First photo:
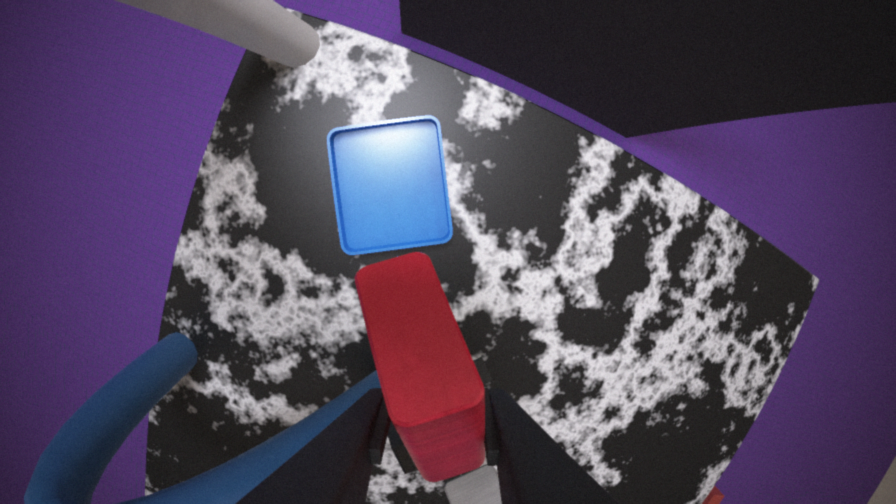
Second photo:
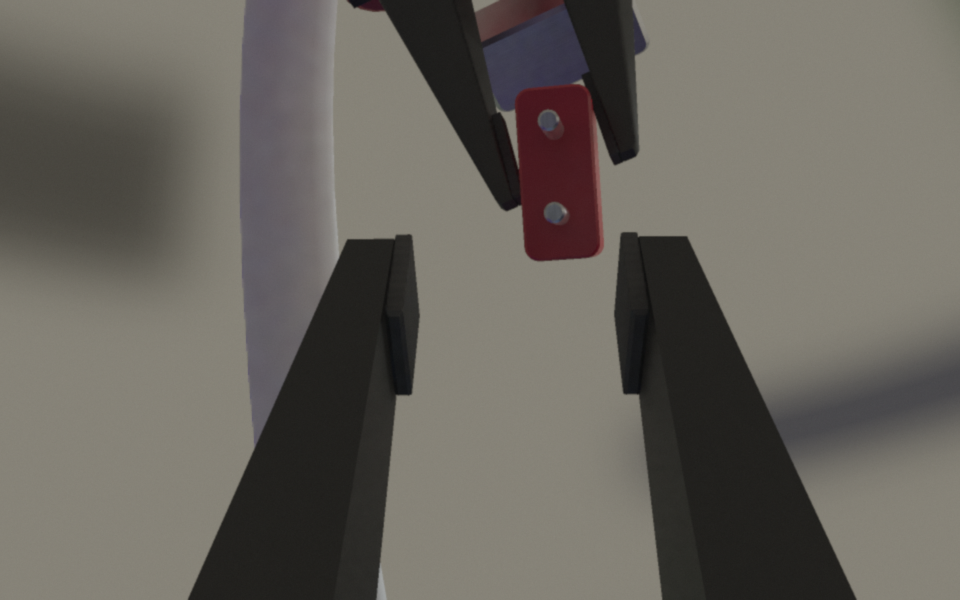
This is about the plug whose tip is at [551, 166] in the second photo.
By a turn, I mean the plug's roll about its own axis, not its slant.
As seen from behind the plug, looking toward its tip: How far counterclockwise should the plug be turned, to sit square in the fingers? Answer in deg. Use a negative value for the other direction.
-18
